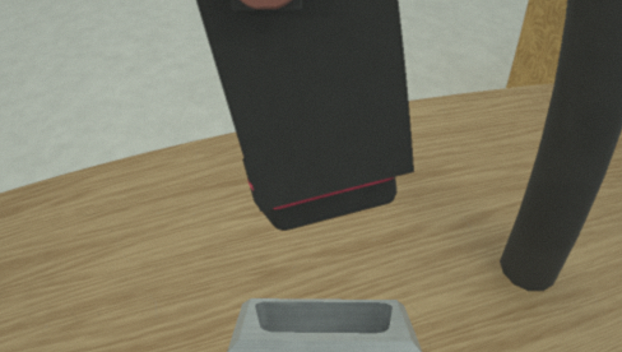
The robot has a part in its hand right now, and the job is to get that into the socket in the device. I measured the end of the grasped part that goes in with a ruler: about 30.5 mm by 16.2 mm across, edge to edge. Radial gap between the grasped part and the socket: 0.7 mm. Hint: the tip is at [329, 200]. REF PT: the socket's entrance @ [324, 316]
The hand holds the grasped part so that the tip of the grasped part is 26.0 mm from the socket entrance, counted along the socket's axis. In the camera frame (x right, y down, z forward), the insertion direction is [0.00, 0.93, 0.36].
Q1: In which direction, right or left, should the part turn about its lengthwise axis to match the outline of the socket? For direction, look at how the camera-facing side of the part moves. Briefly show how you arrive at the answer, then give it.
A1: Across its tip, its midline runs from [263, 218] to [394, 184]
Matched to the socket, that would run from [262, 212] to [397, 189]
So it's rolled about 11° right
Answer: Left
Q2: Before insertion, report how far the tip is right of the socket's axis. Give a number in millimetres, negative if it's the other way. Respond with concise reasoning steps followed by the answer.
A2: Tip at [329, 200], socket at [324, 316]
Gap along the axis ≈ 26.0 mm
Pushed straight in, it lands at [327, 316]
Its miss has a component of 3.3 px right
Scale that way ≈ 4.51 px/mm
Offset = 3.3 / 4.51 = 0.7 mm
Answer: +0.7
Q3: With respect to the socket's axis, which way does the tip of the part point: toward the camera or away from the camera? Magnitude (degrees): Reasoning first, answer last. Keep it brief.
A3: If it were straight, the part would be seen about 79° from end-on
It's seen about 63° from end-on
Its back end leans 79 - 63 = 16° toward the camera, so its tip points away from the camera
Answer: Away, 16°
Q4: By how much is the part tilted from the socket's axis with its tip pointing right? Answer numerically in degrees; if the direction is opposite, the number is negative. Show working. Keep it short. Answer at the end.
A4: Tip at [329, 200]
30 mm back along its center line: [301, 61]
If it were straight, that would be at [330, 55]
The difference has a component of 28.4 px left
At about 5.22 px/mm, that's 28.4 / 5.22 = 5.4 mm
Its back end leans asin(5.4 / 30) = 10° that way, so its tip points right
Answer: +10
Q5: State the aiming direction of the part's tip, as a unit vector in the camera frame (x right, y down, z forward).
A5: [0.20, 0.78, 0.59]
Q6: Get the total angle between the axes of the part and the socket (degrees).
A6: 20°
